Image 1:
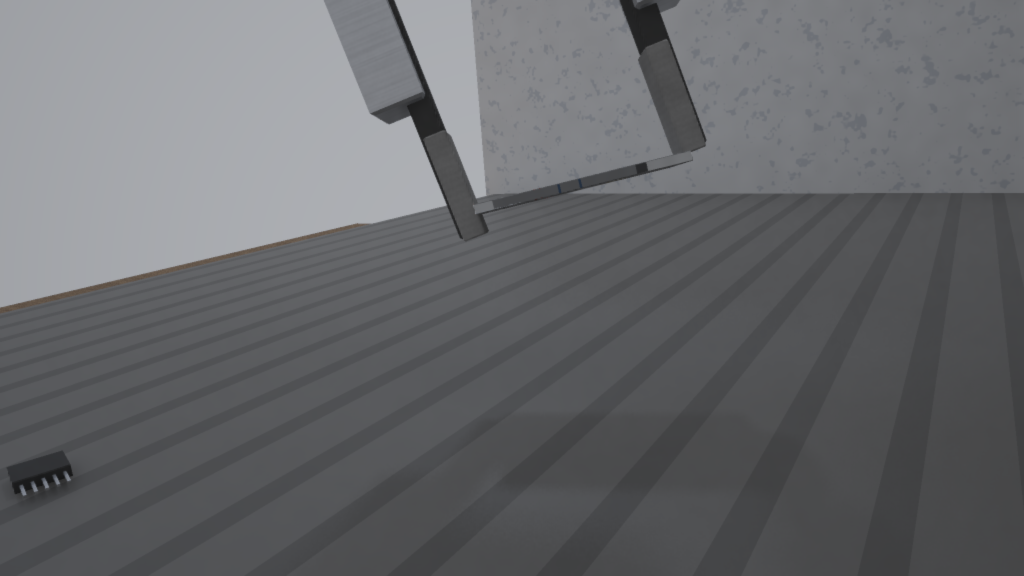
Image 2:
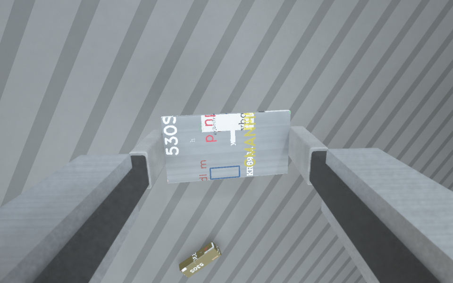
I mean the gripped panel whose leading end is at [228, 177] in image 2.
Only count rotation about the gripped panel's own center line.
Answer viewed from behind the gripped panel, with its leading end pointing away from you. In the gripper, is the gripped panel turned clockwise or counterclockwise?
Counterclockwise
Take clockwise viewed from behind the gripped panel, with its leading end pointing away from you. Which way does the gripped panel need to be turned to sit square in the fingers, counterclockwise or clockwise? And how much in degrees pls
Clockwise, 8 deg
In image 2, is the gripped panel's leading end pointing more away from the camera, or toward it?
Away
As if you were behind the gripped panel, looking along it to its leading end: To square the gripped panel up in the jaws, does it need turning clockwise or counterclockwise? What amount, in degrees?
Clockwise, 8 deg
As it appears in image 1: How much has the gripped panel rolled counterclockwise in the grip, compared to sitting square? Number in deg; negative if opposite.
-8
